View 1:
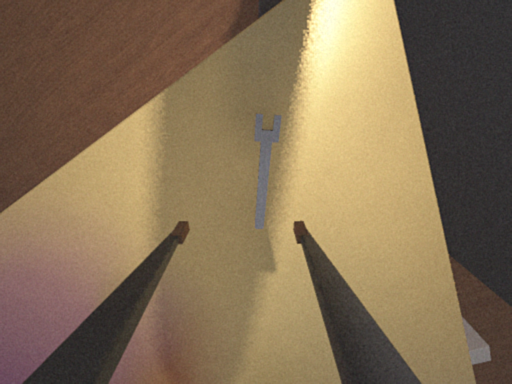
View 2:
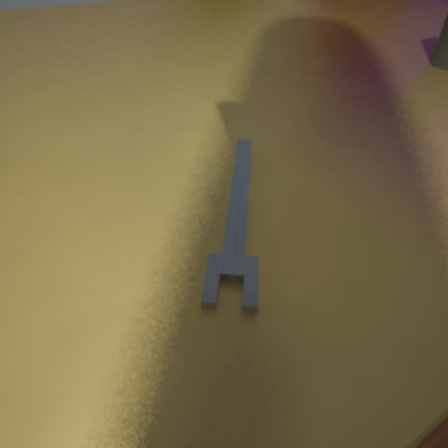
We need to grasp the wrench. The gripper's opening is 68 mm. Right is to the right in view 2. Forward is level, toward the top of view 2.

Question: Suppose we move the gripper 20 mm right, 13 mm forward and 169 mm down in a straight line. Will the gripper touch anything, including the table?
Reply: Yes.
